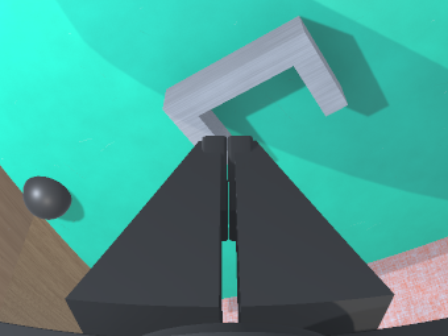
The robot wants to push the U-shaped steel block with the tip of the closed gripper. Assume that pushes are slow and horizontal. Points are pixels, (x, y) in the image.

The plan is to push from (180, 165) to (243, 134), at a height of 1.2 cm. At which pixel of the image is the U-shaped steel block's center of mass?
(248, 88)

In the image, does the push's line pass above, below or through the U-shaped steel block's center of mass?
Below it

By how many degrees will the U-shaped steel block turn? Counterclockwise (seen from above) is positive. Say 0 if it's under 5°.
20
